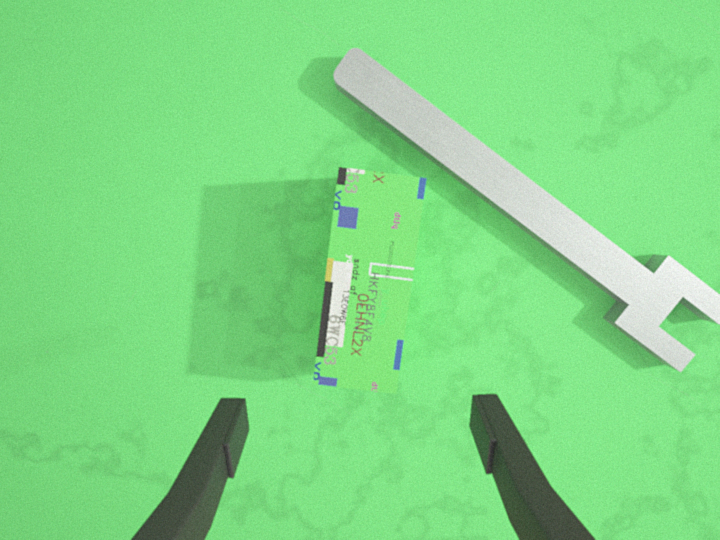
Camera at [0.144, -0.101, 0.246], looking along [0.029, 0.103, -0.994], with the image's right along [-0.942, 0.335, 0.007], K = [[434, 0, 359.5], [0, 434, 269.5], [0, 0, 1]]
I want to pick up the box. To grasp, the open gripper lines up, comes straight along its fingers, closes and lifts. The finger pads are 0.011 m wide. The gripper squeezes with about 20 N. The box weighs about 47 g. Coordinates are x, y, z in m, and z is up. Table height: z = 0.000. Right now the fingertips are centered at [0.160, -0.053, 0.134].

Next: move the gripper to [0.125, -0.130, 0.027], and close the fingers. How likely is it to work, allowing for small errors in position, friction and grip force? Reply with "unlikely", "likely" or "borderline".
borderline

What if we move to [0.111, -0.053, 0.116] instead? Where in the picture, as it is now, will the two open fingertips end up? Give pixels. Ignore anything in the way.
[411, 336] and [605, 333]

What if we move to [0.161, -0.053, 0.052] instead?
[290, 336] and [421, 334]

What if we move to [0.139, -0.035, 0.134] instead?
[344, 451] and [563, 447]
